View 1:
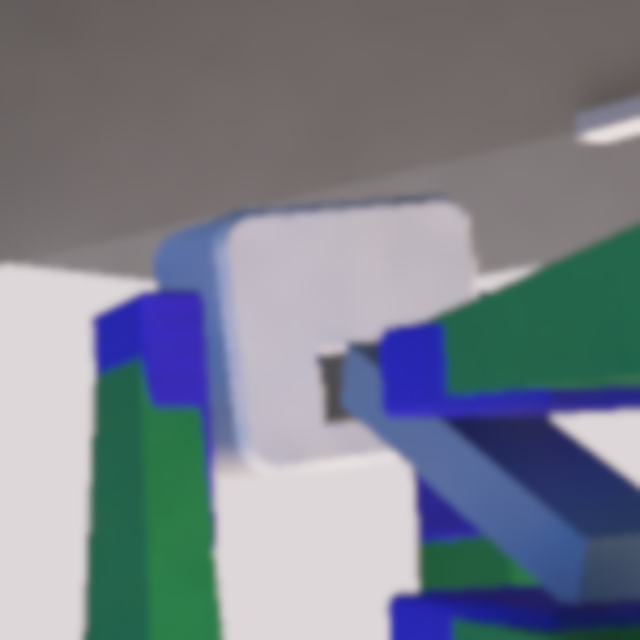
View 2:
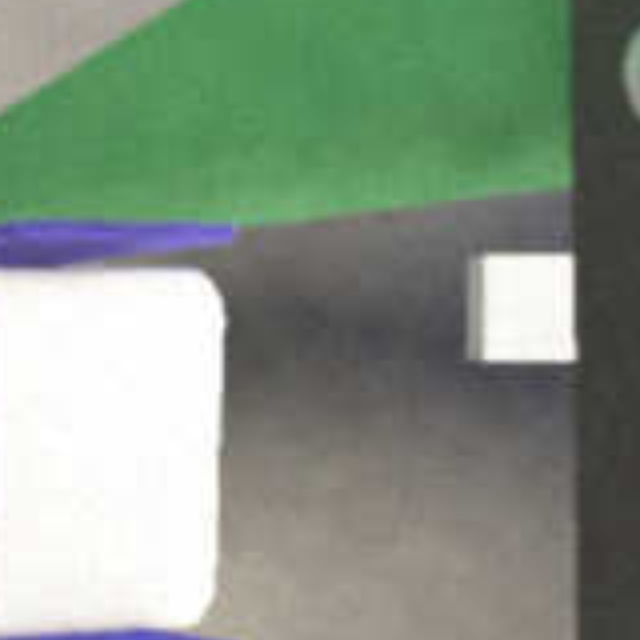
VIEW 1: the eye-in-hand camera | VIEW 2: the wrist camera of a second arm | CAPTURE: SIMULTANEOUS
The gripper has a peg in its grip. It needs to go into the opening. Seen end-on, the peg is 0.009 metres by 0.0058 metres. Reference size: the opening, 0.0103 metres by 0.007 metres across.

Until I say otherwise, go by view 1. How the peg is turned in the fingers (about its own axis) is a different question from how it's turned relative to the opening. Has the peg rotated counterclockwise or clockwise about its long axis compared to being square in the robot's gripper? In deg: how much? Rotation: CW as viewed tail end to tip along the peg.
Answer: Counterclockwise, 3 degrees

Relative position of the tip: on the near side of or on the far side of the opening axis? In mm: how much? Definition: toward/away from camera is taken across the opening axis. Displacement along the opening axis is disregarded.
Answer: Near side, 11 mm

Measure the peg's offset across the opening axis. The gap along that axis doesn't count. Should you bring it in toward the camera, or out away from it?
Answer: Out away from it

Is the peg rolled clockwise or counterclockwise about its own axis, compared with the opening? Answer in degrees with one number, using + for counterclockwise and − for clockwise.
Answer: -2

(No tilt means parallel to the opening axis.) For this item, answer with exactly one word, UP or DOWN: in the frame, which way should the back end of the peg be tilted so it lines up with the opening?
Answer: UP

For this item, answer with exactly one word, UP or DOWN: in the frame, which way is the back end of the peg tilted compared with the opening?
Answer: DOWN
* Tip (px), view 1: (391, 370)
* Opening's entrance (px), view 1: (368, 381)
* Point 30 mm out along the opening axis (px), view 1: (504, 367)
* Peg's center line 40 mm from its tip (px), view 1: (622, 559)
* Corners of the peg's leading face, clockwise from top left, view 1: (346, 341), (441, 336), (435, 398), (341, 405)
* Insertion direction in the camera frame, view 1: [-0.41, -0.02, 0.91]
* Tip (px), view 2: (476, 308)
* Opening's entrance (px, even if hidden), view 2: (170, 445)
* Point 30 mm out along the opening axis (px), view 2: (470, 437)
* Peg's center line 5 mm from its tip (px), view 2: (533, 308)
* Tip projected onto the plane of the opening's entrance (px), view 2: (169, 307)
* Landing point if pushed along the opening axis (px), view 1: (264, 385)

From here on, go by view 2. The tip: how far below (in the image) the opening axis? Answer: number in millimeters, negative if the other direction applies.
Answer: -11

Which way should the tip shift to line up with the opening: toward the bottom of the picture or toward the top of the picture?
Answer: Down
